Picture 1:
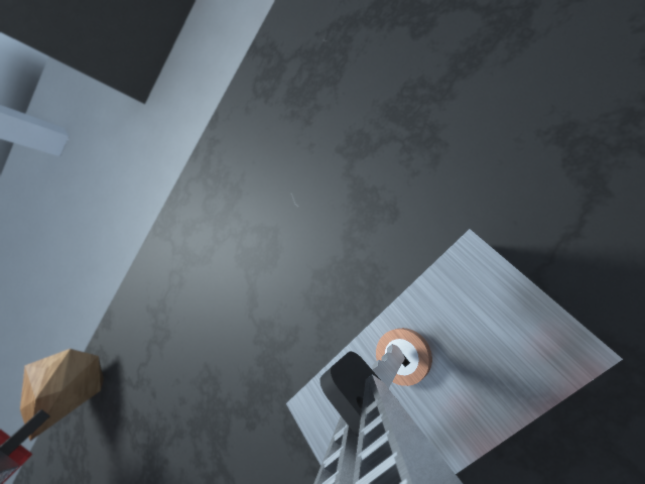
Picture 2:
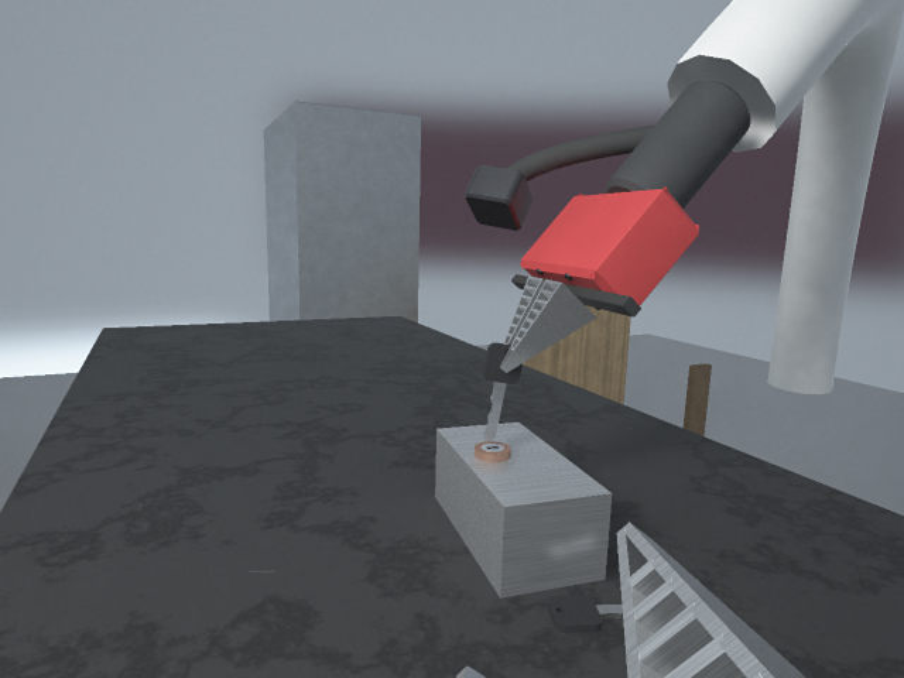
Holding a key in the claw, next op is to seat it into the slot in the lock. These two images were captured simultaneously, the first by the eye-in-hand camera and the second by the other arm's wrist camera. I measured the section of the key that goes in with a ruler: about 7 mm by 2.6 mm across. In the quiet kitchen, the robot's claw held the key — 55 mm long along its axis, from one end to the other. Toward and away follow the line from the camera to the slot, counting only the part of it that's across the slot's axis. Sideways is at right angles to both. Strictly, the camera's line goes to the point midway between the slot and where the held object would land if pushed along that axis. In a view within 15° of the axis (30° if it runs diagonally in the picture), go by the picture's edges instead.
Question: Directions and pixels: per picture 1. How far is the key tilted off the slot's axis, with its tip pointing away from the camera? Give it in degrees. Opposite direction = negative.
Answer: 5
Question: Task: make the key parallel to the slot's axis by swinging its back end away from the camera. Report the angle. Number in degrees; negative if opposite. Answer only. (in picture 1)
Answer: 5
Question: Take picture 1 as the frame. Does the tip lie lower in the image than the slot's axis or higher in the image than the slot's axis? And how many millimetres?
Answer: 3 mm higher
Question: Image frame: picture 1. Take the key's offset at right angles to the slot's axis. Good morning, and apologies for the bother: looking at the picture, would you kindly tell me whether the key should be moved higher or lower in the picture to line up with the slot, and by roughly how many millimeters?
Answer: Lower, by 3 mm
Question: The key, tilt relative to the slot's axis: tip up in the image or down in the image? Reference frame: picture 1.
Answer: up
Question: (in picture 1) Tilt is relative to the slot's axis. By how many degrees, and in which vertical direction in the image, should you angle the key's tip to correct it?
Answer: 10° down
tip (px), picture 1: [396, 350]
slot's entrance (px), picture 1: [401, 356]
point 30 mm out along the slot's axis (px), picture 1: [368, 372]
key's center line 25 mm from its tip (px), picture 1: [382, 372]
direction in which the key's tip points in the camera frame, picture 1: [0.40, 0.04, 0.92]
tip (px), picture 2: [487, 440]
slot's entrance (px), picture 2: [492, 447]
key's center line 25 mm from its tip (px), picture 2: [496, 397]
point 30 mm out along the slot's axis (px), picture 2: [494, 395]
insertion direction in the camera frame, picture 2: [-0.03, 0.98, 0.19]
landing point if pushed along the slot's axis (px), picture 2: [487, 447]
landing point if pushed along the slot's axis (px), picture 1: [400, 348]
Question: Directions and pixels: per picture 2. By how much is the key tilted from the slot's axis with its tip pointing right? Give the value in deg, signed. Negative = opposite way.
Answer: -9
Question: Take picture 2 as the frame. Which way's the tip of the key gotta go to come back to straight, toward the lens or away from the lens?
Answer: Away
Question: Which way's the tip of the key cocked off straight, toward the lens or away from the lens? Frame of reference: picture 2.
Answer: Toward
